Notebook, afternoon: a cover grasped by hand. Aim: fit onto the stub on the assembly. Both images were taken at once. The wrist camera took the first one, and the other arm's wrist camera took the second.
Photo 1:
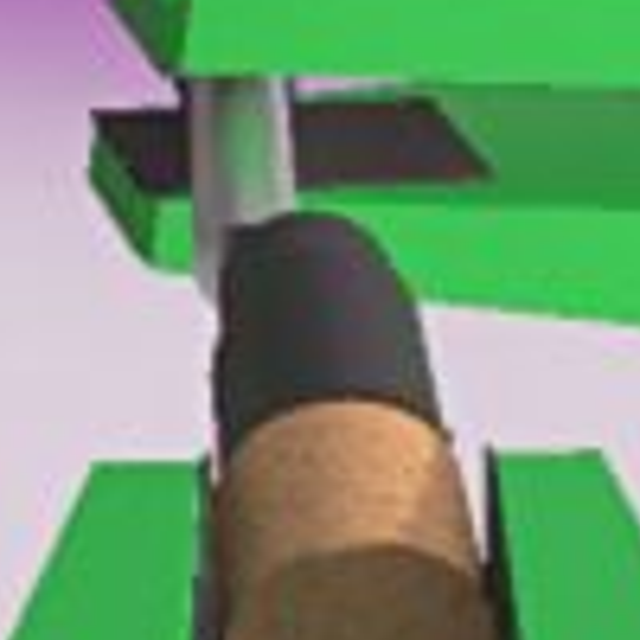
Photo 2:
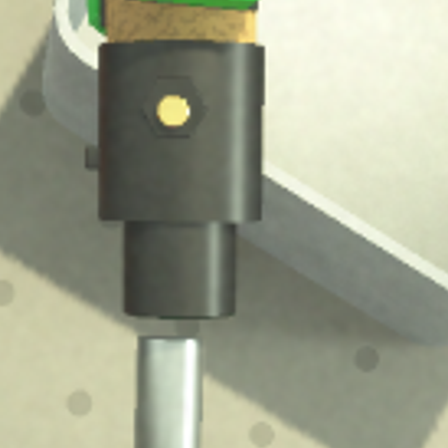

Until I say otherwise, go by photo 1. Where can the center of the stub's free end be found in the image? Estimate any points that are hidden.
(248, 271)
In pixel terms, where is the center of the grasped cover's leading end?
(305, 285)
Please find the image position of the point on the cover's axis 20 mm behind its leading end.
(330, 454)
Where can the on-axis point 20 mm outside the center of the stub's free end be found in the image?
(259, 428)
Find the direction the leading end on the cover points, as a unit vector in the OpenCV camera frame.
[-0.09, -0.50, 0.86]
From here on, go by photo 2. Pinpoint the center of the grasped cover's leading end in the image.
(179, 314)
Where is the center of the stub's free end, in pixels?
(170, 338)
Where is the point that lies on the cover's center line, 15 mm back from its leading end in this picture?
(180, 161)
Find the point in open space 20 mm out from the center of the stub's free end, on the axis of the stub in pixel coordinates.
(177, 138)
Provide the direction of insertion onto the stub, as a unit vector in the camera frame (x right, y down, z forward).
[-0.03, 0.99, 0.15]
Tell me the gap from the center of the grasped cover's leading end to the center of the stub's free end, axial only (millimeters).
3
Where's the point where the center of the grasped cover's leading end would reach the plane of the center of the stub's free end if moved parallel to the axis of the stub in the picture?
(178, 340)
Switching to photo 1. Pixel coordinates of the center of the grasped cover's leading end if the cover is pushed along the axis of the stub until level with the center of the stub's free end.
(303, 267)
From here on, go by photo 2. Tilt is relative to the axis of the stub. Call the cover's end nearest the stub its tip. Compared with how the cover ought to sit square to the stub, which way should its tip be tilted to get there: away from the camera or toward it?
Toward it
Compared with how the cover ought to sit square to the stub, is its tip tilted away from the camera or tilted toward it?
Away from the camera
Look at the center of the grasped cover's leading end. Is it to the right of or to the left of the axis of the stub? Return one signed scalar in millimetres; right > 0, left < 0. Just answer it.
1
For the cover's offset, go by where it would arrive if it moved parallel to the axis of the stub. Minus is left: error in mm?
1 mm
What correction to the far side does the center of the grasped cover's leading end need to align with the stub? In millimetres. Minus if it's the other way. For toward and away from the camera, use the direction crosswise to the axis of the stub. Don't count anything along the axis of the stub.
3
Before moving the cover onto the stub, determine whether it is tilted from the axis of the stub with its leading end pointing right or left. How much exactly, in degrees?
1 degree right
